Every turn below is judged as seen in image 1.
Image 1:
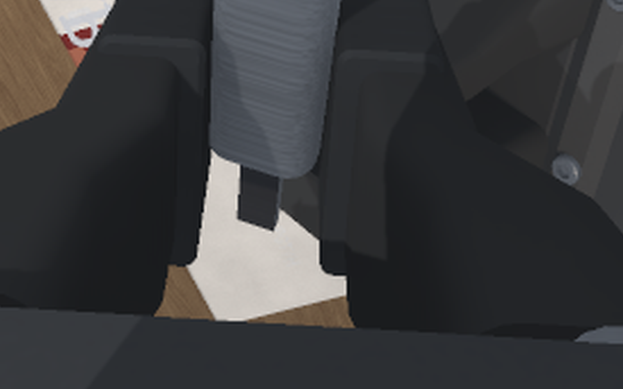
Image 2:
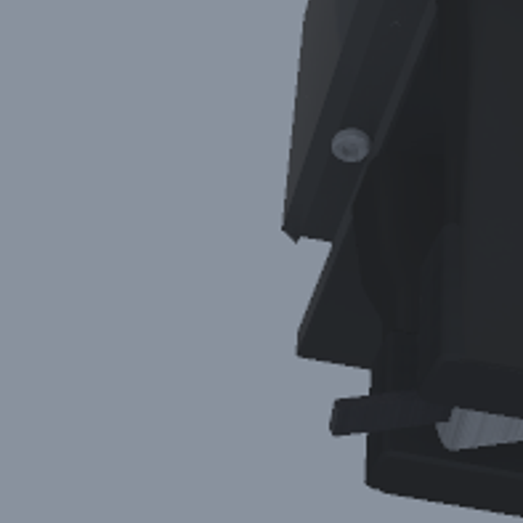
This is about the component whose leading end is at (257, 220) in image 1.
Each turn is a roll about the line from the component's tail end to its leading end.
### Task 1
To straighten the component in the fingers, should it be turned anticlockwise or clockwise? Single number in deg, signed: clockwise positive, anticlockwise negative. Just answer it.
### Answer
-16
